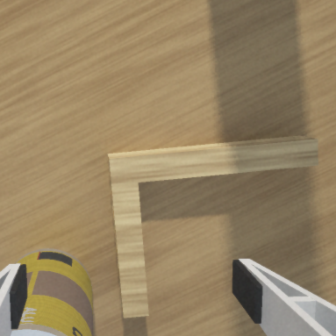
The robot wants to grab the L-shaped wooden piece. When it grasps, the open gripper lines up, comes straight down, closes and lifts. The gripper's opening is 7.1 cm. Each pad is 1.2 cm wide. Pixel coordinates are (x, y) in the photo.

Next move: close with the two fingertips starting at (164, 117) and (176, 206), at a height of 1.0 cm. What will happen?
It's held firmly, and lifts cleanly.
